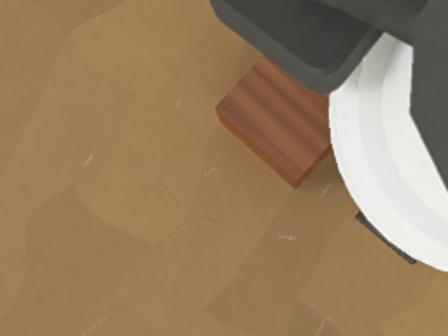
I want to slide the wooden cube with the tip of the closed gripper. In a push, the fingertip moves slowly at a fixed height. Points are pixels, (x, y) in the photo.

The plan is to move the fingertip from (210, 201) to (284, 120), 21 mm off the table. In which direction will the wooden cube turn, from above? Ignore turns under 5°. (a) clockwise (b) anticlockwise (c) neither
c
